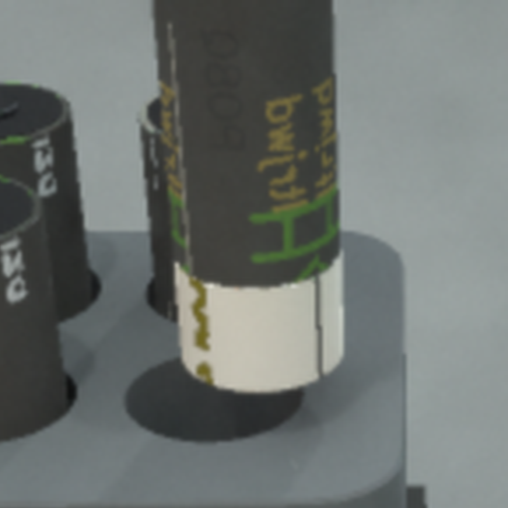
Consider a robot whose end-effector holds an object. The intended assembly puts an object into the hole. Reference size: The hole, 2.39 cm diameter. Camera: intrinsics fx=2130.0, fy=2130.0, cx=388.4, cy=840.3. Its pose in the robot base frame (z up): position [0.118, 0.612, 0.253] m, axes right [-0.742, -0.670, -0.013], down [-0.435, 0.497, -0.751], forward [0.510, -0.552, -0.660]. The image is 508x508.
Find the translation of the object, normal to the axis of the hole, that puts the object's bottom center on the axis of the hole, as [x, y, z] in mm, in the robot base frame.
[6.3, 3.4, 0.0]
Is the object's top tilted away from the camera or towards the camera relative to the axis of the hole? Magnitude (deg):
0°
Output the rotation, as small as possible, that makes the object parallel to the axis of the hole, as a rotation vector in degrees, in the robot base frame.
[0, 0, 0]
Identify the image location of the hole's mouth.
[214, 396]
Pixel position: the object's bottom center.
[263, 353]
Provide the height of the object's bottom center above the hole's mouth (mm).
7.1 mm
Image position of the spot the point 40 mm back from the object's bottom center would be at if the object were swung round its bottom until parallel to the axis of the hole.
[245, 46]
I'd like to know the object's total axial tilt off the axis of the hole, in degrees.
0°
